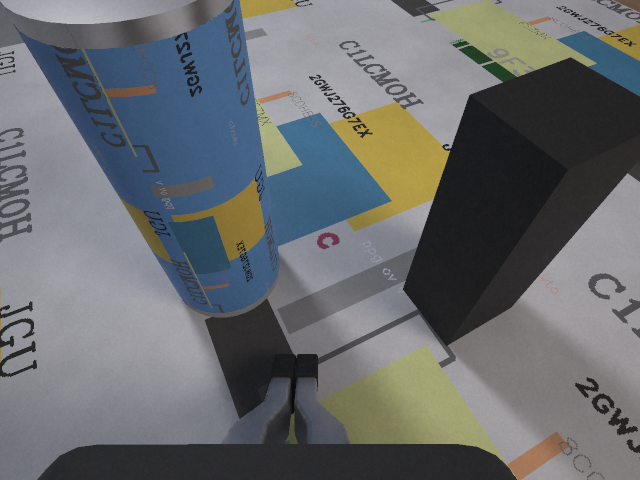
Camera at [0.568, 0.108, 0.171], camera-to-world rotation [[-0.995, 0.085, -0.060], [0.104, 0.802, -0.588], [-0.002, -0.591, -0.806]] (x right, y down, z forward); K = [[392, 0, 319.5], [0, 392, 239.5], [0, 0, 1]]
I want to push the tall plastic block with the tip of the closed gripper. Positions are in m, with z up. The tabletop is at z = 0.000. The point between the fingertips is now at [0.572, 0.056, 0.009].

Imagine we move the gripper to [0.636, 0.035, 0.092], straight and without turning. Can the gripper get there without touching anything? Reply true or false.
true

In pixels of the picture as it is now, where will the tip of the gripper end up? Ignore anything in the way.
[34, 218]

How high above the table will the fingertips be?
0.092 m

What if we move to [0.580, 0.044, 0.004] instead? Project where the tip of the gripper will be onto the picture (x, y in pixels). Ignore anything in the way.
[278, 351]

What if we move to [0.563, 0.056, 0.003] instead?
[318, 374]

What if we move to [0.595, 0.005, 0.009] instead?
[242, 273]

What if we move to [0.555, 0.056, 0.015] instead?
[339, 363]
